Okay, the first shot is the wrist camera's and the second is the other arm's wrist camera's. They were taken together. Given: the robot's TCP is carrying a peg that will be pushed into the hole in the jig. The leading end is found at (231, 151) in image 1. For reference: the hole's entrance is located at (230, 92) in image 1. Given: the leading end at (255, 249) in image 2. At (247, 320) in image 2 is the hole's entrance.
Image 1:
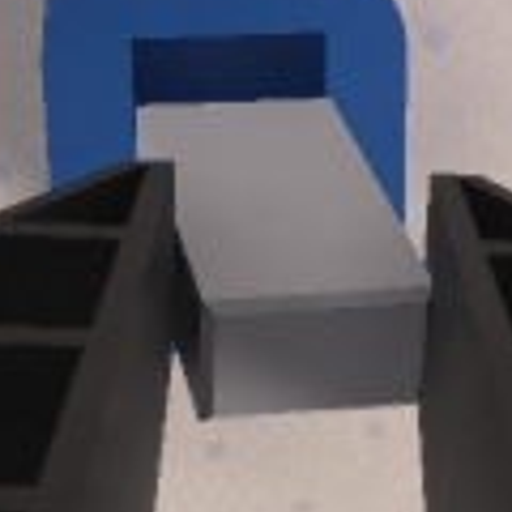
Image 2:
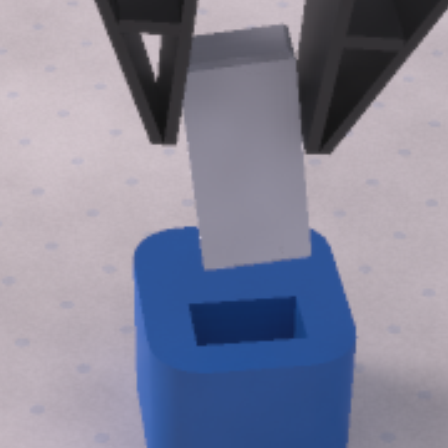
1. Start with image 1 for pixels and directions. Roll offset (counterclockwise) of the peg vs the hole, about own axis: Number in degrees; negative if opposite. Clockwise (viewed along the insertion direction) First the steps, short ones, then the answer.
Across its leading end, its midline runs from (144, 155) to (316, 147)
Matched to the hole, that would run from (144, 159) to (316, 143)
So it's rolled about 3° clockwise
So: -3

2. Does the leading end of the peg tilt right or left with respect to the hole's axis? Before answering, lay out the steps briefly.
Leading end at (231, 151)
30 mm back along its center line: (316, 351)
If it were straight, that would be at (263, 340)
The difference has a component of 50.0 px right
At about 15.91 px/mm, that's 50.0 / 15.91 = 3.1 mm
Its rear end leans asin(3.1 / 30) = 6° that way, so its leading end points left
So: Left

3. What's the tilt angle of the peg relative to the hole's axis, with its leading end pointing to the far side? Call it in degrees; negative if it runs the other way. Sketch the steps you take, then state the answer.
If it were straight, the peg would be seen about 24° from end-on
It's seen about 27° from end-on
Its rear end leans 27 - 24 = 3° to the far side, so its leading end points to the near side
So: -3

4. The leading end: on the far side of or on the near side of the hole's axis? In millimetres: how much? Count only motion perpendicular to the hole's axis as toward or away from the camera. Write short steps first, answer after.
Image 1: leading end at (231, 151), hole at (230, 92)
Image 2: leading end at (255, 249), hole at (247, 320)
Let g be the gap along the axis, d the offset away from image 1's camera, and s the offset to the right in image 1
s ≈ -0.8 mm
In image 1 it looks 4.5 mm out along the axis: 0.37 g + 0.93 d + 0.01 s = 4.5
In image 2 it looks 10.0 mm out along the axis: 0.8 g + 0.58 d - 0.18 s = 10.0
Solving: g = 12.4 mm, d = -0.1 mm
So: Near side, 0.1 mm

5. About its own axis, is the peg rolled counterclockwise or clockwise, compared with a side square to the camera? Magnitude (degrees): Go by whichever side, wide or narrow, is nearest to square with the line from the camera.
Clockwise, 23°
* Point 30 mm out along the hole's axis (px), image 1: (259, 252)
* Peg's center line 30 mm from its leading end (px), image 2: (234, 51)
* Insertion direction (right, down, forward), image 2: [-0.02, 0.72, 0.70]
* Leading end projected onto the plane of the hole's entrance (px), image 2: (252, 320)
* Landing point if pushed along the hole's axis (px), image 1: (220, 92)

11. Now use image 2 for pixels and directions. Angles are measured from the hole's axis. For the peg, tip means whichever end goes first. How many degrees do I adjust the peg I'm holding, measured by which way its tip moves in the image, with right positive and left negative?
-7°
